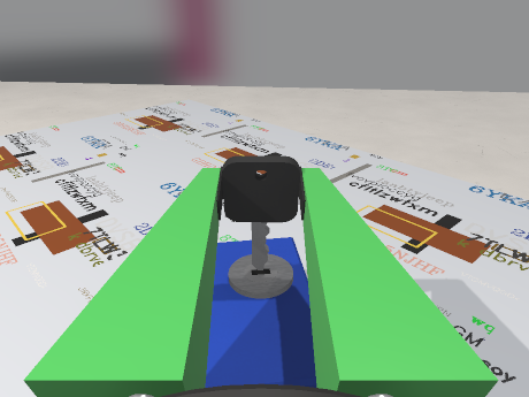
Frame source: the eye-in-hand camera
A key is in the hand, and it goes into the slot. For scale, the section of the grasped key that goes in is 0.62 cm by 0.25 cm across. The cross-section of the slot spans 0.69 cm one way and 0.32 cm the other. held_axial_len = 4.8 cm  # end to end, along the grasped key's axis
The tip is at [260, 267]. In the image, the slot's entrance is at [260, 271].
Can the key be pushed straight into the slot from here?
No. Swing the key's upper end 12 degrees further from the camera, pivoting on its tip. Turn it 7 degrees anticlockwise, as seen from its upper end. Move the key 0.7 mm nearer to the camera. Then slide it straight in.
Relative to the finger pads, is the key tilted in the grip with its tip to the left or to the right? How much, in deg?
0 degrees
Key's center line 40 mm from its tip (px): [261, 179]
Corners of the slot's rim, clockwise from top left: [251, 269], [269, 268], [270, 273], [251, 275]
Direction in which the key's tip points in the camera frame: [0.00, 0.79, 0.61]
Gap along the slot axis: 1.3 mm
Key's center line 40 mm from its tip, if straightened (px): [258, 166]
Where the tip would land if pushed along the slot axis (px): [260, 270]
